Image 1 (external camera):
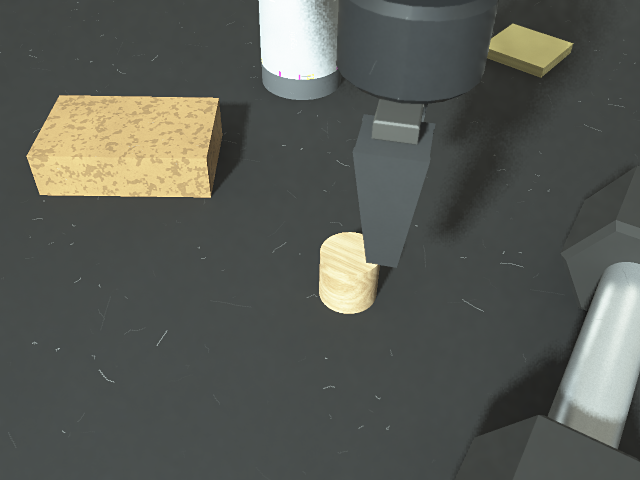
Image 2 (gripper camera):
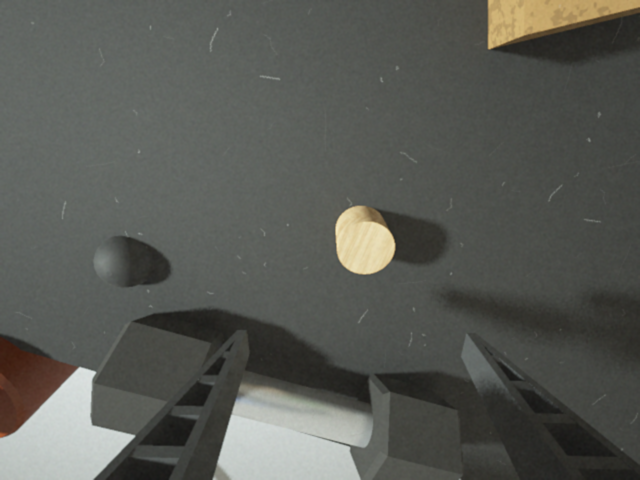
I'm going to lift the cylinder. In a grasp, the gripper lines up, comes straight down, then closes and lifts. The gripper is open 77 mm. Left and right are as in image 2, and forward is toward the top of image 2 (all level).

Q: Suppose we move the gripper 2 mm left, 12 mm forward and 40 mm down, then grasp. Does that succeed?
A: No

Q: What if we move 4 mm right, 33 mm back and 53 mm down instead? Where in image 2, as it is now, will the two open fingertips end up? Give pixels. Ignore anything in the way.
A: (283, 321) and (420, 322)
